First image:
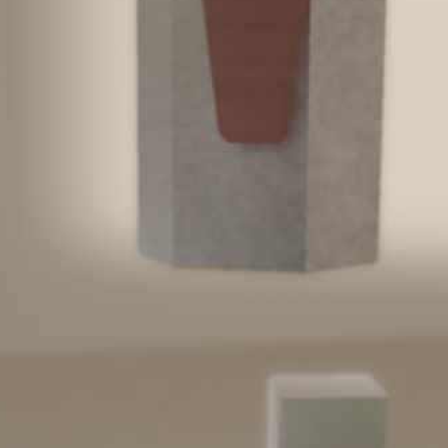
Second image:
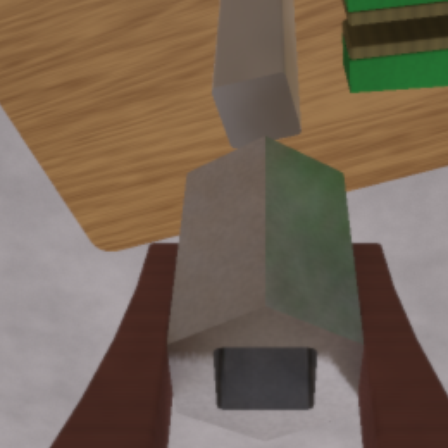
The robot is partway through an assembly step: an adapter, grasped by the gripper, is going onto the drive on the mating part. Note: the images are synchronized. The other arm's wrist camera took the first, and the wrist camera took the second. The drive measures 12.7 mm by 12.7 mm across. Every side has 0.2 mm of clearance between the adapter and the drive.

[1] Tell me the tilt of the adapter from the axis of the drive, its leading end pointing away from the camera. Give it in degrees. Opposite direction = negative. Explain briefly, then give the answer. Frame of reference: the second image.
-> If it were straight, the adapter would be seen about 40° from end-on
It's seen about 40° from end-on
Its tail end leans 40 - 40 = 0°
So: 0
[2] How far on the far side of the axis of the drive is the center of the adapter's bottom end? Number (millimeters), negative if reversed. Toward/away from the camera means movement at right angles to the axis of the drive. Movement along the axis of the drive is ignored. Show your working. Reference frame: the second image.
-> The second image: leading end at (265, 206), drive at (257, 111)
The first image: leading end at (256, 259), drive at (326, 385)
Let g be the gap along the axis, d the offset away from the second image's camera, and s the offset to the right in the second image
s ≈ 1.4 mm
In the second image it looks 15.1 mm out along the axis: 0.55 g + 0.84 d - 0.01 s = 15.1
In the first image it looks 14.3 mm out along the axis: 0.98 g + 0.02 d - 0.21 s = 14.3
Solving: g = 14.7 mm, d = 8.4 mm
So: 8.4
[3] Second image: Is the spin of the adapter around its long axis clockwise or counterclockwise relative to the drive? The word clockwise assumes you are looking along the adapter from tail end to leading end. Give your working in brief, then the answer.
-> Across its leading end, its midline runs from (189, 206) to (340, 206)
Matched to the drive, that would run from (193, 221) to (339, 191)
So it's rolled about 15° clockwise
So: clockwise
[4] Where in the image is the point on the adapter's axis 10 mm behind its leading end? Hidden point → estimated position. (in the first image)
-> (257, 172)
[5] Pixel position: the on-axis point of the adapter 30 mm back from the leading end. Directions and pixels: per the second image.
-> (265, 350)
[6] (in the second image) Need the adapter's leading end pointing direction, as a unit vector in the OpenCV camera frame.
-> [0.00, -0.68, 0.74]
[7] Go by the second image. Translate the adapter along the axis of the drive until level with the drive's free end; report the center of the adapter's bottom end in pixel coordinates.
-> (265, 152)
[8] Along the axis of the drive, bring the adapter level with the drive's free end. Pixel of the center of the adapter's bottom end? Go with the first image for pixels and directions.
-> (255, 384)
